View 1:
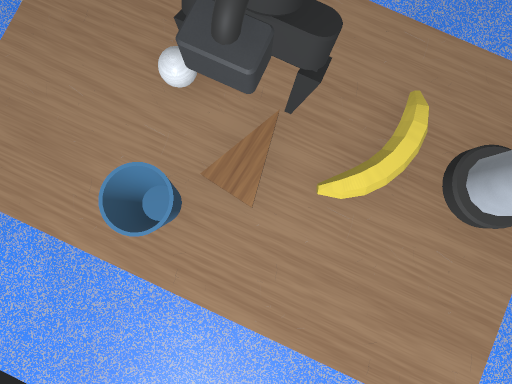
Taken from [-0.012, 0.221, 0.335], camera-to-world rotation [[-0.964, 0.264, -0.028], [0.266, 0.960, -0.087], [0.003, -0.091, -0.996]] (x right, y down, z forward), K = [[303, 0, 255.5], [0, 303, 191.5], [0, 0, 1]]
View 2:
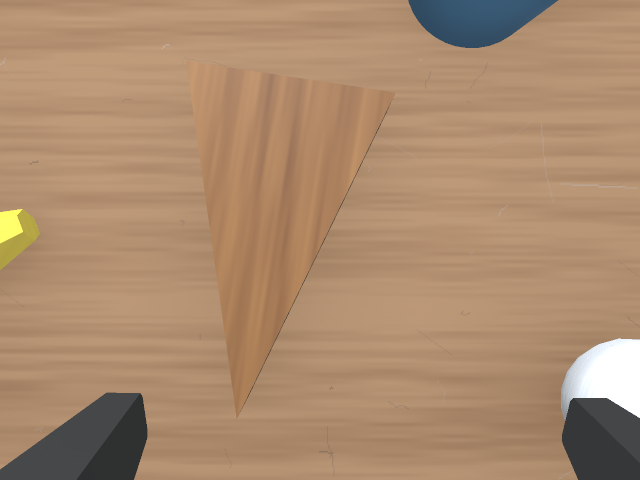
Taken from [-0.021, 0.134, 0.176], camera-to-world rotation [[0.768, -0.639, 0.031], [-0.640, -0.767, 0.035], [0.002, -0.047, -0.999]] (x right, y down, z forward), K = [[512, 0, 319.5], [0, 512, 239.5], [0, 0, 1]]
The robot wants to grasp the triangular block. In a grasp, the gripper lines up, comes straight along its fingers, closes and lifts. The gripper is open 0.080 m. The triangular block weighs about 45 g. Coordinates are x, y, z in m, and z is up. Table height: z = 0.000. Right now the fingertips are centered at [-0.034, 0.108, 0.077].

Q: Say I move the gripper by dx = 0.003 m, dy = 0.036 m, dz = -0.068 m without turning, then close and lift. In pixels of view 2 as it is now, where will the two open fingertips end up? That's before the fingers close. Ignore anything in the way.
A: [154, 260] and [400, 263]

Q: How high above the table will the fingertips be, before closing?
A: 0.009 m

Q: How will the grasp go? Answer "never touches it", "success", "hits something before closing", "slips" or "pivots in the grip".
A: success

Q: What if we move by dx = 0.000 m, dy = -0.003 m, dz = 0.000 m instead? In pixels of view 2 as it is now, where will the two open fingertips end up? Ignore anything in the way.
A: [154, 424] and [575, 429]
